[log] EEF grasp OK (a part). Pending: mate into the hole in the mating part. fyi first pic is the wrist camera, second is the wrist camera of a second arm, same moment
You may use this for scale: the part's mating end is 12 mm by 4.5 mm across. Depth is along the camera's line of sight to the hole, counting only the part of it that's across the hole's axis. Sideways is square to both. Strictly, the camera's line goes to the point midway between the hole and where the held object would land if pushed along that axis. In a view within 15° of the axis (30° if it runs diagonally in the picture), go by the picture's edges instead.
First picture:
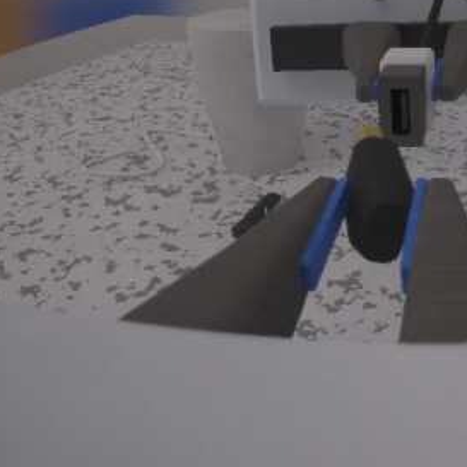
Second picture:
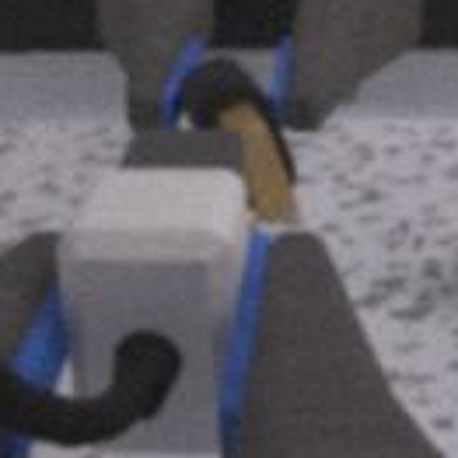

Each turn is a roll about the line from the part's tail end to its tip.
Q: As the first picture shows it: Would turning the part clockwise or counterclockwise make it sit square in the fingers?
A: counterclockwise

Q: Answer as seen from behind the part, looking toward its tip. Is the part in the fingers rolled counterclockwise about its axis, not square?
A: no
